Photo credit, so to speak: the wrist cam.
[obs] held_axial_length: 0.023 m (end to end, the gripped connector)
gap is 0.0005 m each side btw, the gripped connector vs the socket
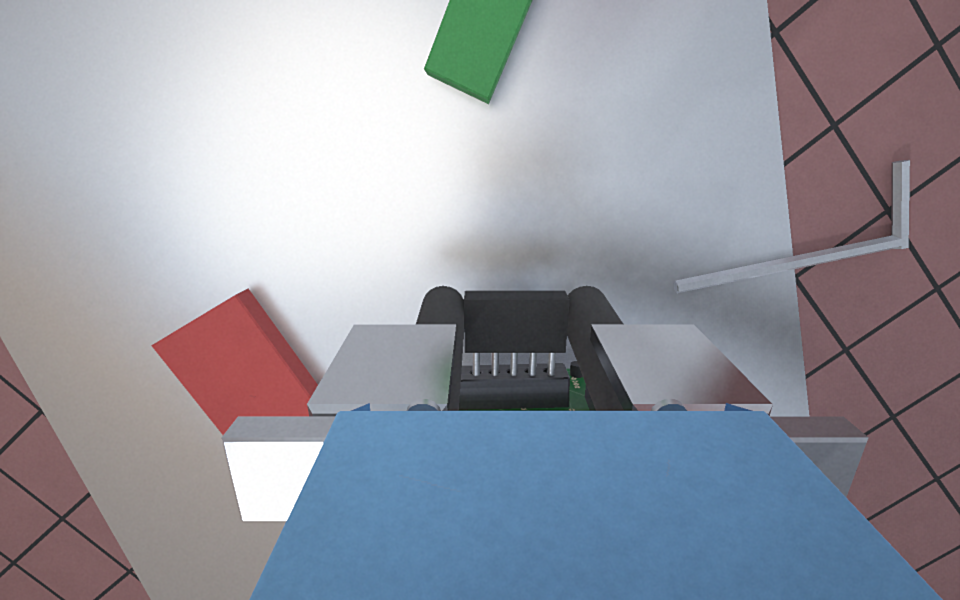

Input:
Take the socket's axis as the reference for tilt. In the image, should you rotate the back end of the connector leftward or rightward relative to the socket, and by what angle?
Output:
Leftward, 2°

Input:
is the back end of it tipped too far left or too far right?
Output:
right

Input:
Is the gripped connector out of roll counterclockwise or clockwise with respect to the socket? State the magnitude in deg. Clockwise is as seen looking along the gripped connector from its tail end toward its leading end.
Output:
Counterclockwise, 1 deg

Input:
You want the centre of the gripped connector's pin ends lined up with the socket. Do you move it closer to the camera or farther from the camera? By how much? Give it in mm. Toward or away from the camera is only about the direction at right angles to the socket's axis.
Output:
Farther, 3 mm

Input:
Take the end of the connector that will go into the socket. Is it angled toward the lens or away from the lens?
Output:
Away from the lens

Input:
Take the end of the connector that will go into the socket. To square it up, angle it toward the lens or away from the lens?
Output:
Toward the lens
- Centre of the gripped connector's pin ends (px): (513, 373)
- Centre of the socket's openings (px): (512, 371)
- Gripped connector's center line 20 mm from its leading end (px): (515, 306)
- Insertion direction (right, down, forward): [0.03, 0.96, 0.27]
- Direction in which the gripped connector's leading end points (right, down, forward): [0.00, 0.93, 0.37]

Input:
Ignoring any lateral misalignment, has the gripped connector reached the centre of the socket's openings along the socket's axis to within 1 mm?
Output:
Yes
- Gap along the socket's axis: 1 mm
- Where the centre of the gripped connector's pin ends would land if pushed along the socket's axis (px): (513, 375)
